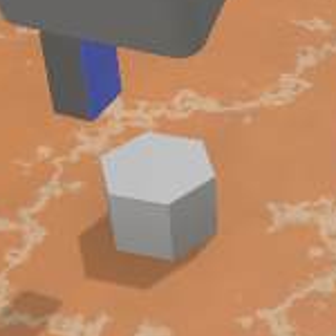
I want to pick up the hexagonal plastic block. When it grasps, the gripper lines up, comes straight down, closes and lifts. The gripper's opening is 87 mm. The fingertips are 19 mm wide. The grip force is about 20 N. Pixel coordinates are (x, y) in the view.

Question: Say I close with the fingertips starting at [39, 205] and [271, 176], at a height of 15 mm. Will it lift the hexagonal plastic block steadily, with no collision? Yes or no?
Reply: Yes
